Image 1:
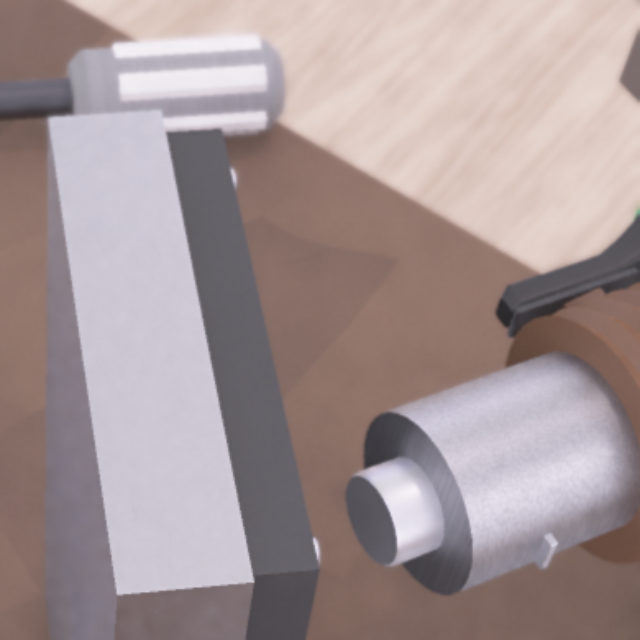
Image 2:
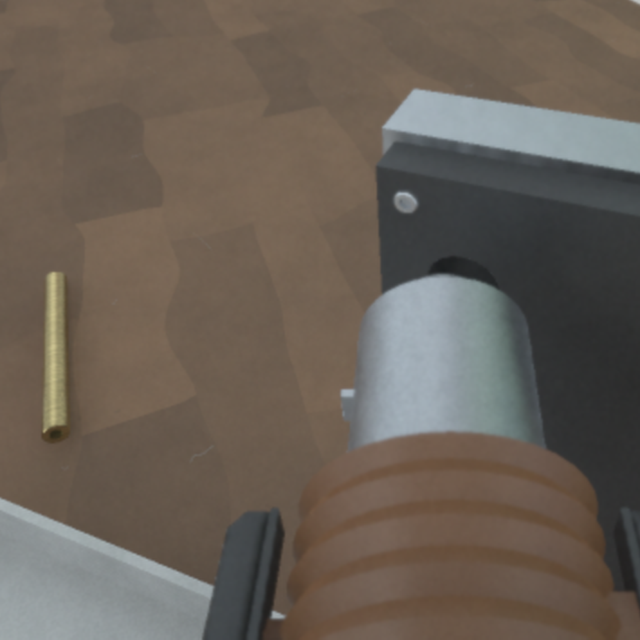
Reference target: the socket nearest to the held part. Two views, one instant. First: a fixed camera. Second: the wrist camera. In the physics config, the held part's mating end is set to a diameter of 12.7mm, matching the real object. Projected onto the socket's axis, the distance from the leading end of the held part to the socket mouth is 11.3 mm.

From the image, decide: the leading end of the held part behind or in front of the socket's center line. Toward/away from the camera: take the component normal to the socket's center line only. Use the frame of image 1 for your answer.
In front
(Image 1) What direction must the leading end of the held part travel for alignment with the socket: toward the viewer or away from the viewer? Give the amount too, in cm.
0.57 cm away
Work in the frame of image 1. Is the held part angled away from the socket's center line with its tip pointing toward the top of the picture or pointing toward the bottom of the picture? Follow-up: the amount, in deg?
14 deg down
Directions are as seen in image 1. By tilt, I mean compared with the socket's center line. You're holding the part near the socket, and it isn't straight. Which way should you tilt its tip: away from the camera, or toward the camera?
away
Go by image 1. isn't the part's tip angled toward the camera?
yes
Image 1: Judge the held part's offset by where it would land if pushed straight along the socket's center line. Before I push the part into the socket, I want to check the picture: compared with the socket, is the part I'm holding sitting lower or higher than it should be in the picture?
higher
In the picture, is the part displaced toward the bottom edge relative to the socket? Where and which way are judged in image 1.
No
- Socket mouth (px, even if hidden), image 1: [279, 557]
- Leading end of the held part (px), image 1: [370, 520]
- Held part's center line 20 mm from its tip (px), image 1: [498, 472]
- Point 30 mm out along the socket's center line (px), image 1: [503, 537]
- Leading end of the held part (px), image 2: [442, 301]
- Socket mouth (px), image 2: [462, 287]
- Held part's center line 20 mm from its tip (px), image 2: [445, 414]
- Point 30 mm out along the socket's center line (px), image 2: [399, 426]
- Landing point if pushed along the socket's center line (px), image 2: [463, 257]
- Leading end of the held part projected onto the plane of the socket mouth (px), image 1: [284, 528]
